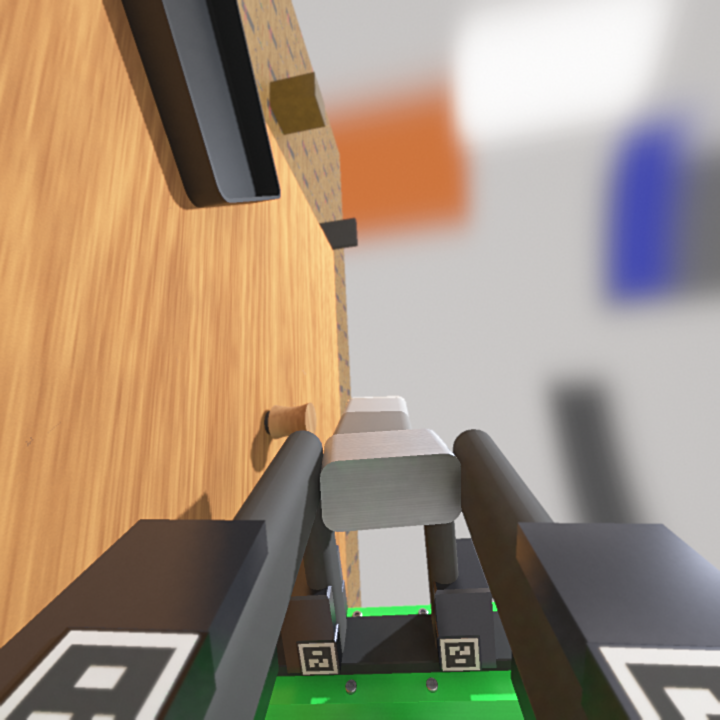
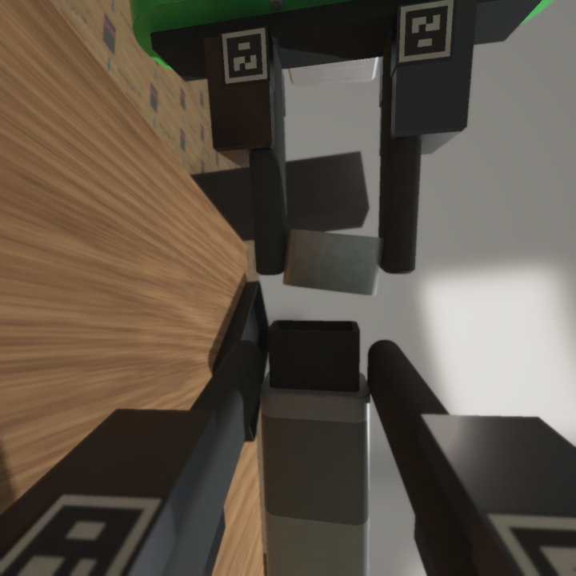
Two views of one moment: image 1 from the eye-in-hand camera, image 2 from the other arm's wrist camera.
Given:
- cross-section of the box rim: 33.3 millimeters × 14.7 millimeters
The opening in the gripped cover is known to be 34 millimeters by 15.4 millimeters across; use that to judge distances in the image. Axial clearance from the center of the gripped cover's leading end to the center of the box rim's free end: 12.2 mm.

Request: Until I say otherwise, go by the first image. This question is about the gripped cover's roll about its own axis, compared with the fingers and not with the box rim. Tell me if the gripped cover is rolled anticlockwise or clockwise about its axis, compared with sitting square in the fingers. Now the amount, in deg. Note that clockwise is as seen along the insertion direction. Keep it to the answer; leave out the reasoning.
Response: 1° anticlockwise
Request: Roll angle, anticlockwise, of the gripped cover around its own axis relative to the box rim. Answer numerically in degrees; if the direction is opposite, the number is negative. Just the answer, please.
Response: 0
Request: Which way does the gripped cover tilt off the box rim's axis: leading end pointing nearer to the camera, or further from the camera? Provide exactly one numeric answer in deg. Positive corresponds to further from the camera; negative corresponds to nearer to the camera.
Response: +1
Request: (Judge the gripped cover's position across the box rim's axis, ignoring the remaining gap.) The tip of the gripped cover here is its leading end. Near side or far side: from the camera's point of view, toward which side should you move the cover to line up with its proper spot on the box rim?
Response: Far side
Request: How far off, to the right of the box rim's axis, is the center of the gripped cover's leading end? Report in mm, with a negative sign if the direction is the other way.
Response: +4.0
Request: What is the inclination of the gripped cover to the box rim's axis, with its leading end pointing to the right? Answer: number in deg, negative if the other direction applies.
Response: -7
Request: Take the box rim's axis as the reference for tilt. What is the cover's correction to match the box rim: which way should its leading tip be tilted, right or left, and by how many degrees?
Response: Right, 7 degrees
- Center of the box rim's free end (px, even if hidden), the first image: (369, 489)
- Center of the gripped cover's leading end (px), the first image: (382, 459)
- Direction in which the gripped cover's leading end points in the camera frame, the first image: [-0.07, -0.08, 0.99]
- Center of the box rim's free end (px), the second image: (313, 325)
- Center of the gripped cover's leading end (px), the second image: (328, 287)
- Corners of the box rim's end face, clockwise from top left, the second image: (274, 319), (356, 321), (360, 332), (266, 330)
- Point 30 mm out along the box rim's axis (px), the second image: (312, 246)
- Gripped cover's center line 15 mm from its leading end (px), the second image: (332, 252)
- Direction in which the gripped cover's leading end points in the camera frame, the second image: [-0.10, 0.99, 0.13]
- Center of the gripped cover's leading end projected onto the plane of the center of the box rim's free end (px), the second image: (328, 315)
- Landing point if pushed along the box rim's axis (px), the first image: (382, 446)
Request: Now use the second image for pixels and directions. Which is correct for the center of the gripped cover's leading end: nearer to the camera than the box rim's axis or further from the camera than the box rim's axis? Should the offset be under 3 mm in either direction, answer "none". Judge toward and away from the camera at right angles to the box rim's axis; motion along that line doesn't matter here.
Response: Further
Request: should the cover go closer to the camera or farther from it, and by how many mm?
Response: closer to the camera, 16.6 mm
